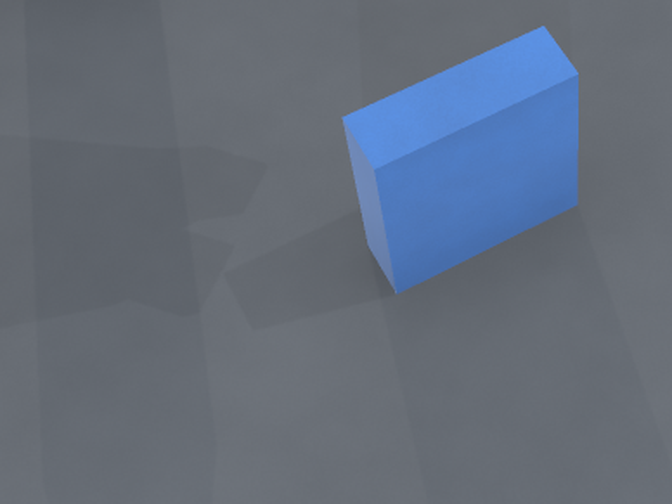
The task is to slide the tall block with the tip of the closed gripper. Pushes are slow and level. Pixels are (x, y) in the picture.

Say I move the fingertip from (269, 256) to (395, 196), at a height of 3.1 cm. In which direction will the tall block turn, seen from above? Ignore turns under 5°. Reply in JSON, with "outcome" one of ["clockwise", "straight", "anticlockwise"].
{"outcome": "straight"}
